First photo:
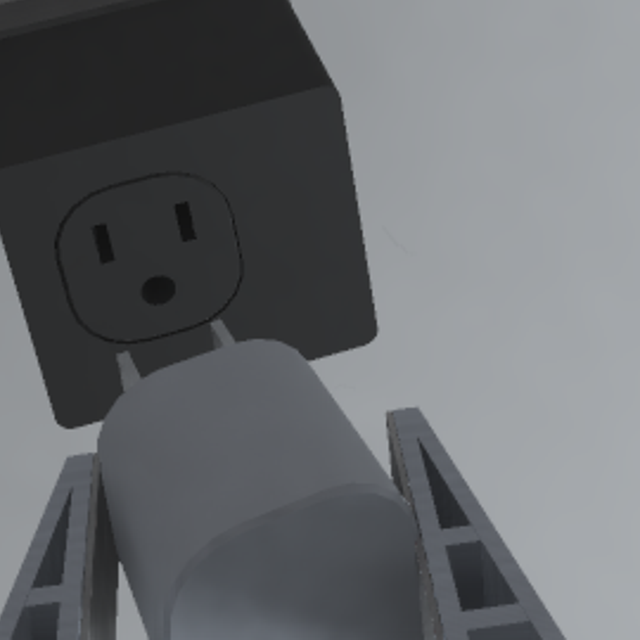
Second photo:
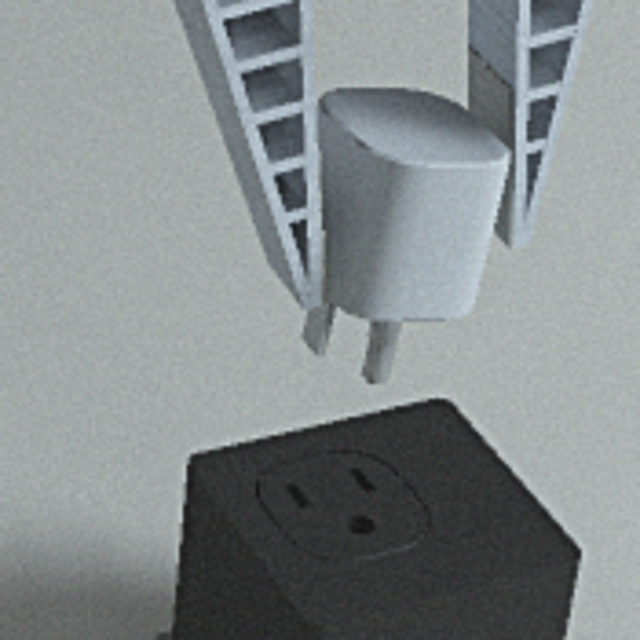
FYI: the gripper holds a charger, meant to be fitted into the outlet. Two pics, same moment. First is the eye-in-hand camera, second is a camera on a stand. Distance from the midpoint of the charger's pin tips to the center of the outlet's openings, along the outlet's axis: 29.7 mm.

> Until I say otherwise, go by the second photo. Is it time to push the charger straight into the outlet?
Not yet. Swing the charger's rear end 5 degrees to the left and 10 degrees nearer to the camera, pivoting on its tip. Twist it 3 degrees anticlockwise, as seen from its rear end. Move the charger 0.5 mm to the right and 0.9 mm nearer to the camera. Then slide it straight in.
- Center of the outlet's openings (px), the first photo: (151, 260)
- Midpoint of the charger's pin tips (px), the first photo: (178, 388)
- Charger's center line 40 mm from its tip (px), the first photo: (291, 606)
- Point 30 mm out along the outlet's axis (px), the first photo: (180, 396)
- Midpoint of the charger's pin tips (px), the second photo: (358, 362)
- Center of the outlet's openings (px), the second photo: (343, 504)
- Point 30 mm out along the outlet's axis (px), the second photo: (361, 364)
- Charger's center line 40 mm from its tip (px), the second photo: (410, 145)
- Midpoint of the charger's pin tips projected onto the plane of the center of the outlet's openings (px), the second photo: (340, 501)
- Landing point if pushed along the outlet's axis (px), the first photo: (149, 254)
